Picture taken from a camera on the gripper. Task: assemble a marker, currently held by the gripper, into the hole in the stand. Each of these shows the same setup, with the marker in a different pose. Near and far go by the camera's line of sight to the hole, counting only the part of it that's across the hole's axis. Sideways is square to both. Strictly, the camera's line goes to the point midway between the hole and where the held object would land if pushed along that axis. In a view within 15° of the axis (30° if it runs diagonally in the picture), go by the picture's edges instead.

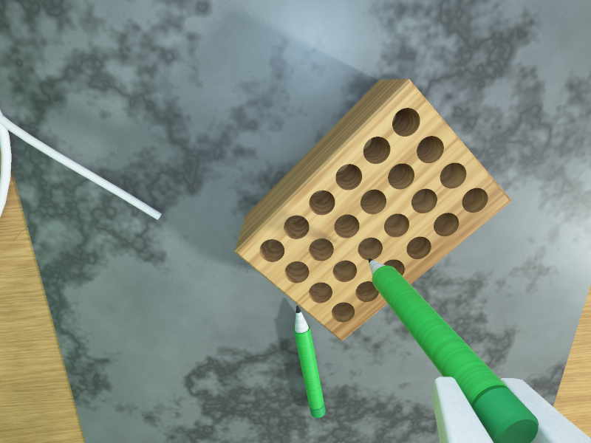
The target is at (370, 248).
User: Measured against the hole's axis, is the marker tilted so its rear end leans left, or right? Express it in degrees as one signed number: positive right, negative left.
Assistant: 8

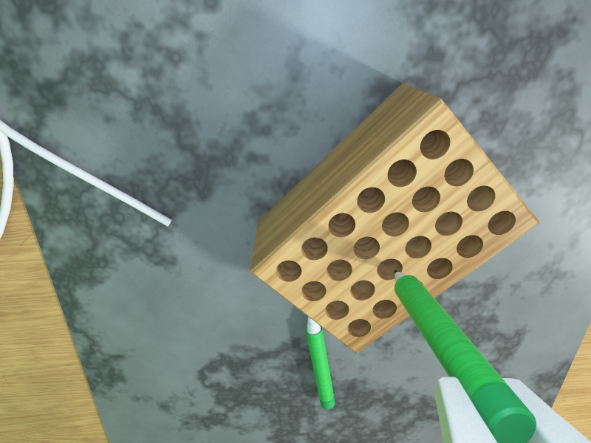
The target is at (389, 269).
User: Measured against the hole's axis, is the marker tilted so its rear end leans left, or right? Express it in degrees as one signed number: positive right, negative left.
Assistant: 5
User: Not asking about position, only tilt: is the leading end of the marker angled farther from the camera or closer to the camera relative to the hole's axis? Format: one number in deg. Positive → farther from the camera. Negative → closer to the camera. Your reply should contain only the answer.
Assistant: 10
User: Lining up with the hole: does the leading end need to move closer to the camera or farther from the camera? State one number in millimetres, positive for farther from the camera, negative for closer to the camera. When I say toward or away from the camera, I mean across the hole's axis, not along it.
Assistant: -2.3

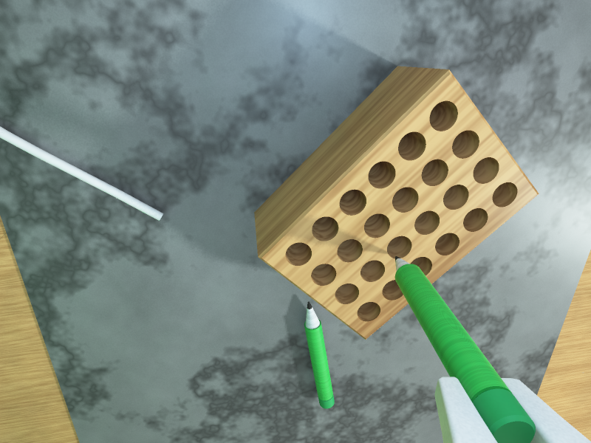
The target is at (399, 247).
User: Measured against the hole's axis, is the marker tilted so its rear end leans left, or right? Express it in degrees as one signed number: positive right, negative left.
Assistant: -2
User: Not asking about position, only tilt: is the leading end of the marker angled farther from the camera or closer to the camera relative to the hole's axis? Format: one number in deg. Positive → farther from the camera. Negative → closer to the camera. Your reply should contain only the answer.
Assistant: 7
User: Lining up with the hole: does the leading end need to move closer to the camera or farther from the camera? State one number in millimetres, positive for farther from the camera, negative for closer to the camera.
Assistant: -2.0

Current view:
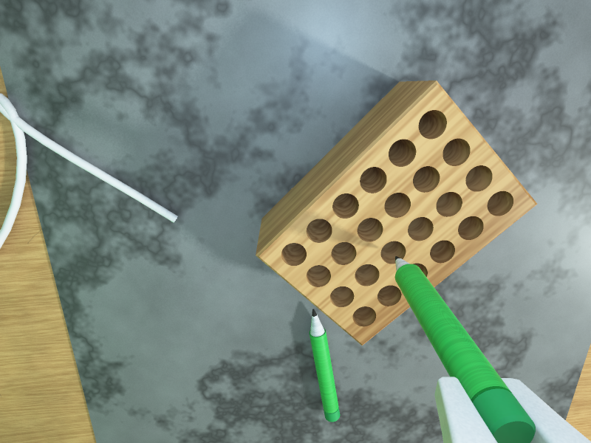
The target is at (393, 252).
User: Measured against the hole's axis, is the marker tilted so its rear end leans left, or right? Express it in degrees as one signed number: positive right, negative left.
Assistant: 0
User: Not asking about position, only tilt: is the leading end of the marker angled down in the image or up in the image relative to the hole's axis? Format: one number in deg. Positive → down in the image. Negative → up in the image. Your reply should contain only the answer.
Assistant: 0
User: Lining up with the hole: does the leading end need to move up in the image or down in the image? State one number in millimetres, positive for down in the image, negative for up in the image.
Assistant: 0.0

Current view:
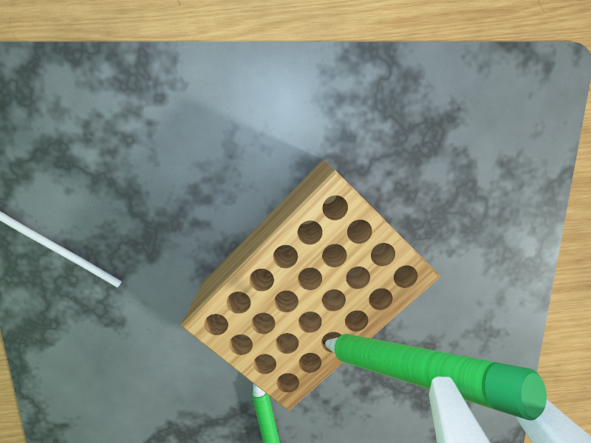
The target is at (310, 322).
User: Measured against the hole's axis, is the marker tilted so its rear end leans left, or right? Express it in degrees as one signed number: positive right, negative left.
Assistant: 29
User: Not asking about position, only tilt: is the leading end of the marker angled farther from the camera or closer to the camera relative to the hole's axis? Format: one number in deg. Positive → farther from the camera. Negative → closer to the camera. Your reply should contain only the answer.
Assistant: 20
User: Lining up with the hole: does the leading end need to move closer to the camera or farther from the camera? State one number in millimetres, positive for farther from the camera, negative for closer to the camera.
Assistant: 1.0

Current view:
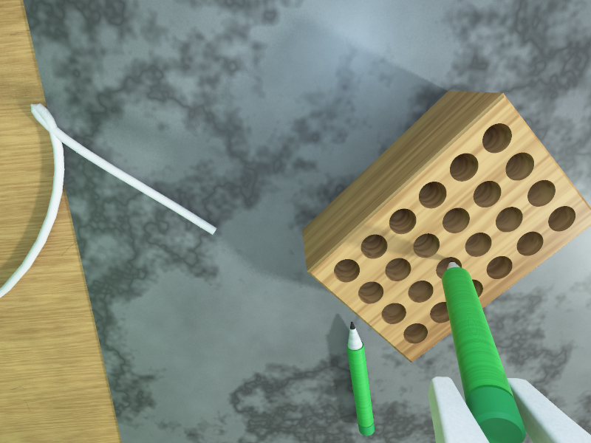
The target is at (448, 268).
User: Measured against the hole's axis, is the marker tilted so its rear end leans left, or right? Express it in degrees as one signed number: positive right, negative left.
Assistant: -12
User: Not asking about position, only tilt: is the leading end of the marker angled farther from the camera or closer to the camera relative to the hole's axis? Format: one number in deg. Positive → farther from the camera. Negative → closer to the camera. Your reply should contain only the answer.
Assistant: 12
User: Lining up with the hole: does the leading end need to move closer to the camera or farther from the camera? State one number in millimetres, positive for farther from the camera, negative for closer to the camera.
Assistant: 3.0

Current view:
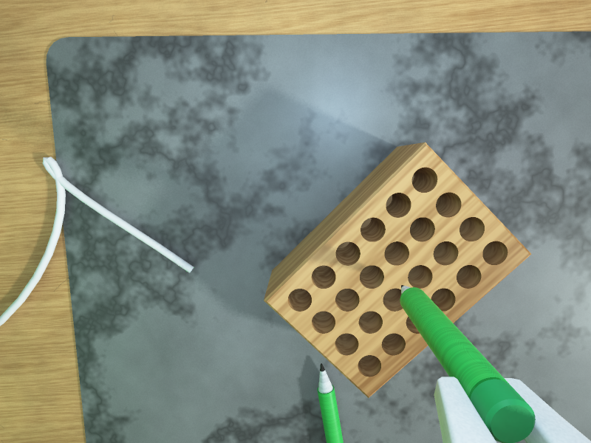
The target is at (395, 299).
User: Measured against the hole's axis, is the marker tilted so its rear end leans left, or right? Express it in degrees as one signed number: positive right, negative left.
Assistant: 0
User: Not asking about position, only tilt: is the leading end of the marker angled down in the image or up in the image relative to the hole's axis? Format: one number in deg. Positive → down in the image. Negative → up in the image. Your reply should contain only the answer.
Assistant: 0
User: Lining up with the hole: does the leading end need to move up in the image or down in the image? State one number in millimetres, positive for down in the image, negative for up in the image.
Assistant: 11.0

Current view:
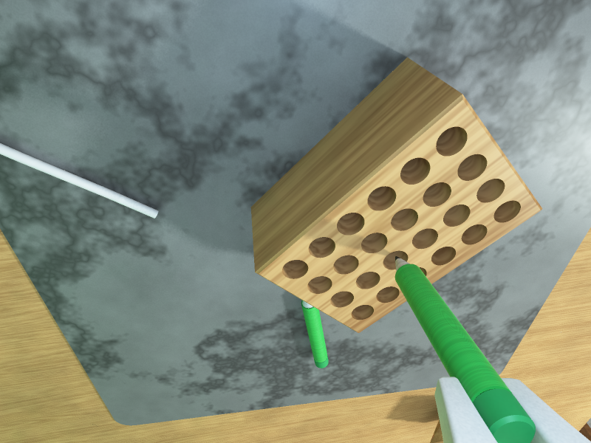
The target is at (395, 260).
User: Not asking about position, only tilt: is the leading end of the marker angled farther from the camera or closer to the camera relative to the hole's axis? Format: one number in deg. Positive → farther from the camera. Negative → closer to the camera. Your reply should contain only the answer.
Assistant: 18
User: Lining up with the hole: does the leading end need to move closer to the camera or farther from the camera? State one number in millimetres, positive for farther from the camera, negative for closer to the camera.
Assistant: 2.4
